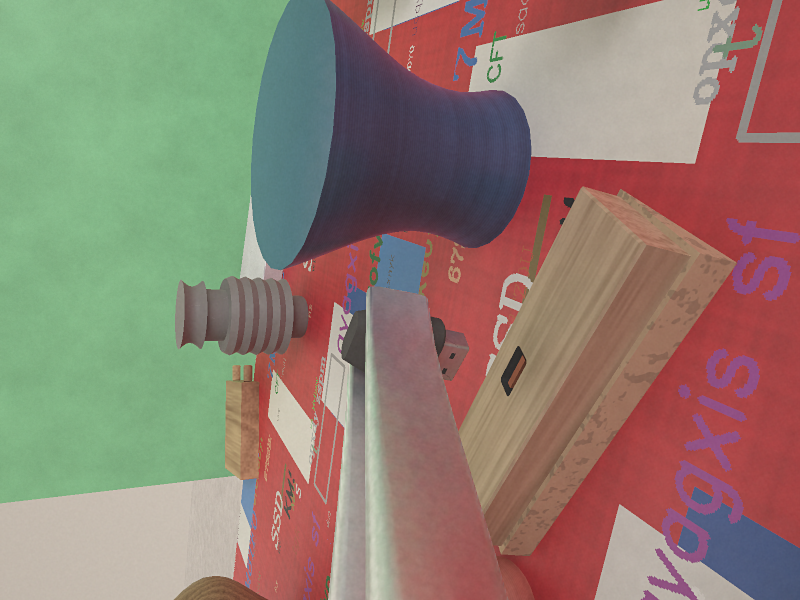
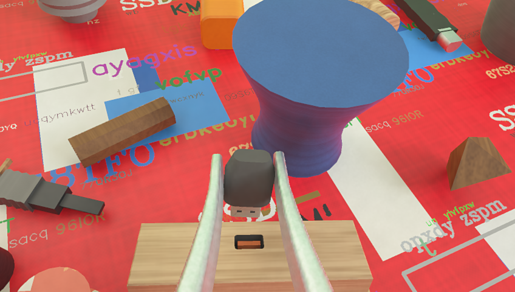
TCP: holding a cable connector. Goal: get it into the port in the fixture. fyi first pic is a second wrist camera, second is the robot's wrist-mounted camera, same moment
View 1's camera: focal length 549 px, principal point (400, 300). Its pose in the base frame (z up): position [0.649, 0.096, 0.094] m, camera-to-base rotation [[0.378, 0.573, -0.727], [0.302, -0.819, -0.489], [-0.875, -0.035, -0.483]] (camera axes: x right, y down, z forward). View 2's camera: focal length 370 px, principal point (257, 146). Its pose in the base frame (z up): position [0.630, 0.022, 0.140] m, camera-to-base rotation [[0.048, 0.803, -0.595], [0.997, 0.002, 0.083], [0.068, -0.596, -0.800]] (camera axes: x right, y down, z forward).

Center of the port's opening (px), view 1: (513, 371)
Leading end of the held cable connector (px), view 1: (457, 357)
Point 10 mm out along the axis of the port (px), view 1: (472, 364)
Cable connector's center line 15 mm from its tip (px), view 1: (396, 344)
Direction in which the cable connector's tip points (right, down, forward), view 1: [0.92, 0.21, 0.32]
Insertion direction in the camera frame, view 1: [0.94, 0.19, 0.27]
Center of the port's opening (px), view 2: (249, 241)
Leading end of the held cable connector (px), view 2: (245, 210)
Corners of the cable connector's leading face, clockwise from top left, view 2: (230, 203), (259, 205), (259, 218), (230, 217)
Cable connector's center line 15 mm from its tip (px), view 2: (249, 180)
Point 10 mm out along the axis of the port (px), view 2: (250, 223)
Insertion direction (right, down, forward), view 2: [-0.05, 0.79, 0.61]
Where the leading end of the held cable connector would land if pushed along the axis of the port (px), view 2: (244, 232)
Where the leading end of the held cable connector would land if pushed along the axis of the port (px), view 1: (505, 365)

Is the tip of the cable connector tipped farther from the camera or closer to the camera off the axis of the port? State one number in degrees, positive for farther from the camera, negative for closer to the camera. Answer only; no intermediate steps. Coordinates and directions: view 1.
+3

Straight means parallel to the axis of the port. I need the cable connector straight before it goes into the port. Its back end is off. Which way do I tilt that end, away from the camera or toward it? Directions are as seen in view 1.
Away from the camera.

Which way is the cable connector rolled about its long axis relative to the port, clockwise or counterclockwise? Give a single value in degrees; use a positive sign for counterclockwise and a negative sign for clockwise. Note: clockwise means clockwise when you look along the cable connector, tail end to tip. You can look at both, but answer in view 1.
-2

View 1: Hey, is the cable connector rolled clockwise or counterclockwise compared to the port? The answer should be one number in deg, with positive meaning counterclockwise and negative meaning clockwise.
-2

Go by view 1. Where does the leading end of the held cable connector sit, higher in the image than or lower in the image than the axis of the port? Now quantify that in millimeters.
1 mm higher

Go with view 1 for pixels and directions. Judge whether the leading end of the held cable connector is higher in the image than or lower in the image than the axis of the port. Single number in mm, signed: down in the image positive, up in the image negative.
-1

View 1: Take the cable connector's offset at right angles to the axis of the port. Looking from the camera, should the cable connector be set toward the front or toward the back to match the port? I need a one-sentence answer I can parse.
It should be set toward the front.

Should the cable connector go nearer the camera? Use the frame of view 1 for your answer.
Yes
